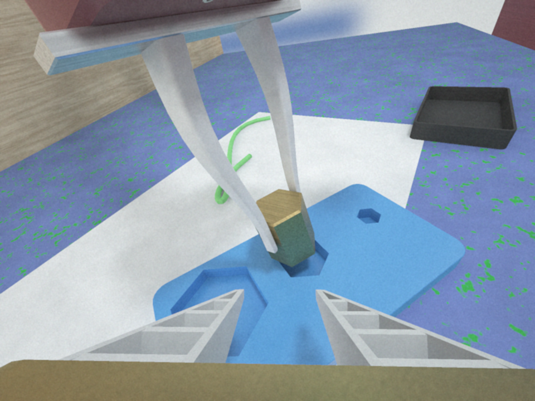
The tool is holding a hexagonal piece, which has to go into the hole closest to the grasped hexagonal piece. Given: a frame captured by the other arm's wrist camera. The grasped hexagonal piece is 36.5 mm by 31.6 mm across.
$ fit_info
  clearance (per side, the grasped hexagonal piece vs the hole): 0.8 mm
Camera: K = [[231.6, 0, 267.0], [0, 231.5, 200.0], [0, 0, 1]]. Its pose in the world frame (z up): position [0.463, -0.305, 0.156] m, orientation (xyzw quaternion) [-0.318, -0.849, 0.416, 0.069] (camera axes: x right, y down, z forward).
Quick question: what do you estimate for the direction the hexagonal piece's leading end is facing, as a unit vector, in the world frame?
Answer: [-0.12, 0.16, -0.98]

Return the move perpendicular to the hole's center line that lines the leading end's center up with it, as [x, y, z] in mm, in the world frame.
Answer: [-1.1, 7.4, 0.0]

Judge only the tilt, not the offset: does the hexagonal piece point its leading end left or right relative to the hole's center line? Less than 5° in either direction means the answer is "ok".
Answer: right

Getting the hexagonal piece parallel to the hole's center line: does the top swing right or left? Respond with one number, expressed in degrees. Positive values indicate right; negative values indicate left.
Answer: 11

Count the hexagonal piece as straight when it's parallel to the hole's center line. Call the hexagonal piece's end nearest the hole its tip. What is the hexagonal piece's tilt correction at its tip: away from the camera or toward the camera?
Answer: The tip needs 3° away from the camera.

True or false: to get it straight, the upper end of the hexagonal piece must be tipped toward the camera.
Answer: True

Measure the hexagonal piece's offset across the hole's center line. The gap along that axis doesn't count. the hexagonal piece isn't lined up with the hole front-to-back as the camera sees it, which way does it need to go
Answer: forward, toward the camera

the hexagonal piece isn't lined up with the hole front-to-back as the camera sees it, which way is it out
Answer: back, away from the camera

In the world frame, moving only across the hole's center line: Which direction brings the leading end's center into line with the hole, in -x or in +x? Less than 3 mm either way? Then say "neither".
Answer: neither

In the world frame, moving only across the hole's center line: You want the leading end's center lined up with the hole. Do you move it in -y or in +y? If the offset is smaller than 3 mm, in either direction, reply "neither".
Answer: +y

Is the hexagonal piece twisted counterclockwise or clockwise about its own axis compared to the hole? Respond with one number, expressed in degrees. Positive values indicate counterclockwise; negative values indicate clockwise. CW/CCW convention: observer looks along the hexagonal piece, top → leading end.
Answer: 23
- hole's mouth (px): [302, 255]
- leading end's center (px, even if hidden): [293, 246]
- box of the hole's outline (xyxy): [277, 237, 327, 277]
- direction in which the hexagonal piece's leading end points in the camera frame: [0.33, 0.75, 0.57]
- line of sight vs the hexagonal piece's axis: 42°
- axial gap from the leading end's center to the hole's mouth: 4.6 mm
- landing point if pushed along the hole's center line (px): [294, 250]
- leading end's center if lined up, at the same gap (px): [301, 251]
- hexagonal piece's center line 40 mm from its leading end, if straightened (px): [288, 206]
